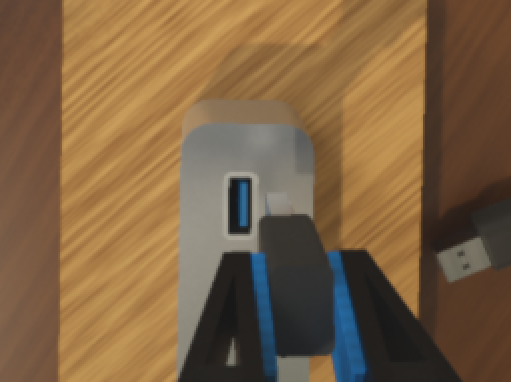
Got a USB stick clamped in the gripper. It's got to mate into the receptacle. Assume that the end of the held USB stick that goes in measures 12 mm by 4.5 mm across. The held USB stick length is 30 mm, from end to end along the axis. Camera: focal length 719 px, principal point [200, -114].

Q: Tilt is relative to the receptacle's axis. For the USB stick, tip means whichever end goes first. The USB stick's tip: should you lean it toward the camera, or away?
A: toward
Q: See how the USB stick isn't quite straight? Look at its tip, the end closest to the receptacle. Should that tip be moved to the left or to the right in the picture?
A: Right
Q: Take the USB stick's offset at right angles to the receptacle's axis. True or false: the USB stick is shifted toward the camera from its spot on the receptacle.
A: True
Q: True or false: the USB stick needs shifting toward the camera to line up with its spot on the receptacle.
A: False
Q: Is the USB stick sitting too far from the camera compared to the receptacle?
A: No
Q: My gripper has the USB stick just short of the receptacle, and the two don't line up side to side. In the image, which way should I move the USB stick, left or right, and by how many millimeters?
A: Left, 6.7 mm
